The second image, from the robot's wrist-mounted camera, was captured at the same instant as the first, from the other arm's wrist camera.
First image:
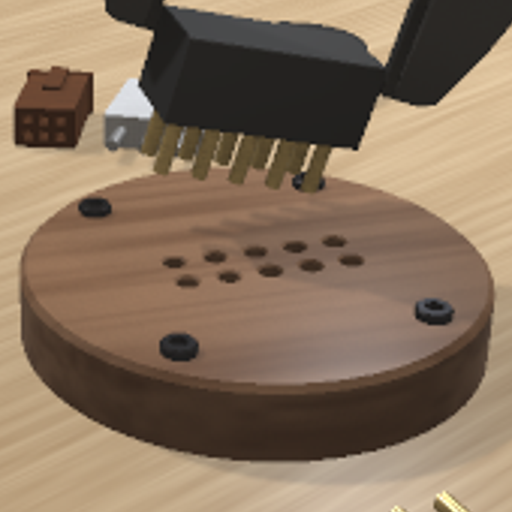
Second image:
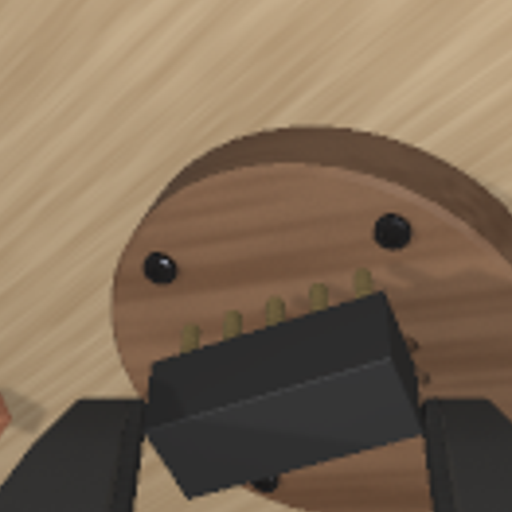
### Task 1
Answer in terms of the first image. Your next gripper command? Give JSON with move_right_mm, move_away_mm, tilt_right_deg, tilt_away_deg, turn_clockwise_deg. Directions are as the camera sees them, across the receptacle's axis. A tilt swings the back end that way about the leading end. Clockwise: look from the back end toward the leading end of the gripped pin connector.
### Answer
{"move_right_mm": 7.1, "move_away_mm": -18.5, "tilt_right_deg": -16, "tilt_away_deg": -1, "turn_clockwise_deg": 1}
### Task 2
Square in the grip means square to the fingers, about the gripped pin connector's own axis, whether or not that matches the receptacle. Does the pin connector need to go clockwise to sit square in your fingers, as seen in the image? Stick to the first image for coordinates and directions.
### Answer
Yes
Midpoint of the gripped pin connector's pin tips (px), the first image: [228, 171]
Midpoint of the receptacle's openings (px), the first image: [262, 260]
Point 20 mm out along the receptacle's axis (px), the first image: [266, 164]
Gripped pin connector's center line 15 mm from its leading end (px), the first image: [251, 104]
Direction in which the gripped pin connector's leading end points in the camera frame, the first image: [-0.23, 0.88, 0.41]
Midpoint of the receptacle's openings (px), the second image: [332, 371]
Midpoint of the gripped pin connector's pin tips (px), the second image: [284, 320]
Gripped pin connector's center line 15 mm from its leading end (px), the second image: [283, 375]
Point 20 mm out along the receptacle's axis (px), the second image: [305, 441]
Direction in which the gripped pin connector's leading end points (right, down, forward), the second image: [0.00, -0.67, 0.74]
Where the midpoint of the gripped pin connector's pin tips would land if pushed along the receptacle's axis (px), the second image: [298, 288]
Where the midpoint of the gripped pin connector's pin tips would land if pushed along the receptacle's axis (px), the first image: [227, 216]
